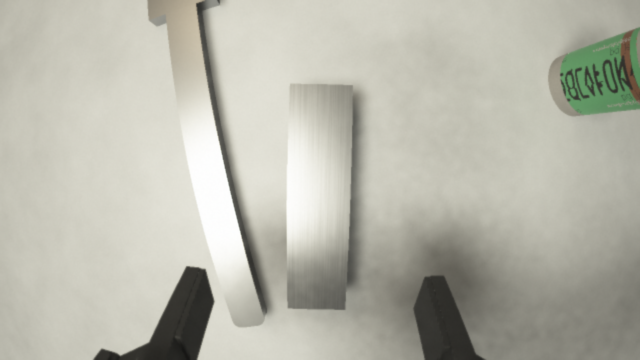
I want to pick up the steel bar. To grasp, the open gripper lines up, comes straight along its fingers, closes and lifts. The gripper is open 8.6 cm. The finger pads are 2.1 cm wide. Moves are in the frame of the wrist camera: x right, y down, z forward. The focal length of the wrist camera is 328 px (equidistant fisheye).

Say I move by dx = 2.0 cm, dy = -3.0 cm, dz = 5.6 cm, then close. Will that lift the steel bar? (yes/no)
yes

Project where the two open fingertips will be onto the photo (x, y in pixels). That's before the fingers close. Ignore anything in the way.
(275, 204) and (425, 209)

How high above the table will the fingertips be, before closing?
2.1 cm
